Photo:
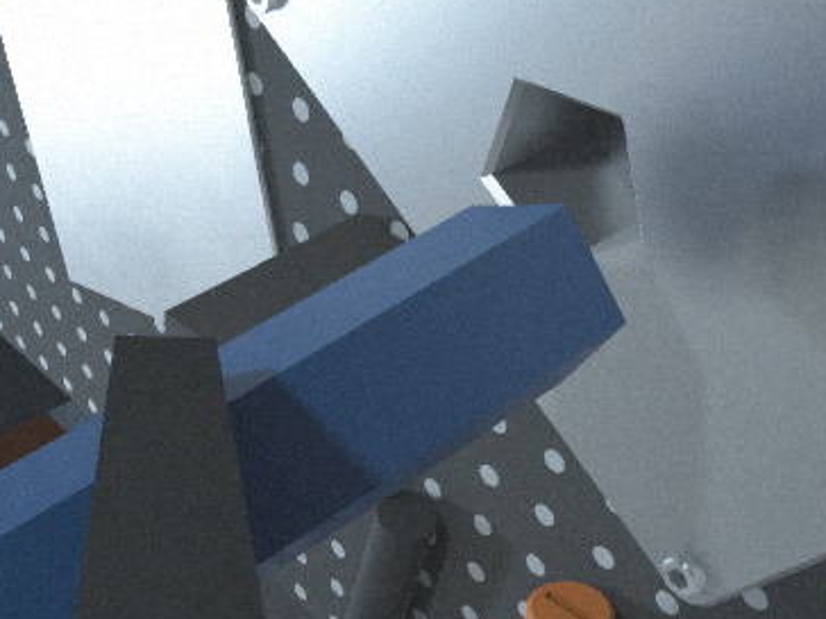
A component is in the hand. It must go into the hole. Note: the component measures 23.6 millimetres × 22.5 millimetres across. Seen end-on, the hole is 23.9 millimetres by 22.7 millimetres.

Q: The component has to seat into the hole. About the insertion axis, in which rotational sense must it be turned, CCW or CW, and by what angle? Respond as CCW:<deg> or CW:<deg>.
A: CW:21
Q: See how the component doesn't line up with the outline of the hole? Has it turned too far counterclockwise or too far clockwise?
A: counterclockwise
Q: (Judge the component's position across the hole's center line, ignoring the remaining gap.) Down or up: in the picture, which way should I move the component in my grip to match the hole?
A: up
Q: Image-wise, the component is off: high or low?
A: Low
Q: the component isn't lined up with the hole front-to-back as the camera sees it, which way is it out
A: forward, toward the camera
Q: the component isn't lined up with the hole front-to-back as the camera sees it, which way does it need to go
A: back, away from the camera
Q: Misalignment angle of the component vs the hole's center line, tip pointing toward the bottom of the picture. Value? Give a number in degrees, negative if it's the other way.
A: -1
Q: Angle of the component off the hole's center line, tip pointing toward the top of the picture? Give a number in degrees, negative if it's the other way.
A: 1
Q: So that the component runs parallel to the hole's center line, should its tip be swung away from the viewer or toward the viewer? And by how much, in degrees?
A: 1° toward
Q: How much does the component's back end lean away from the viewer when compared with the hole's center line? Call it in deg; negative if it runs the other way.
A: -1
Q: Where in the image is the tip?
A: [543, 283]
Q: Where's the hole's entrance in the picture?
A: [560, 180]
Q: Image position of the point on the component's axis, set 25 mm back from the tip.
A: [387, 378]
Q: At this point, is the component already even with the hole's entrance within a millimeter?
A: no
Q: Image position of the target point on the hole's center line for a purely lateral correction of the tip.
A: [482, 222]
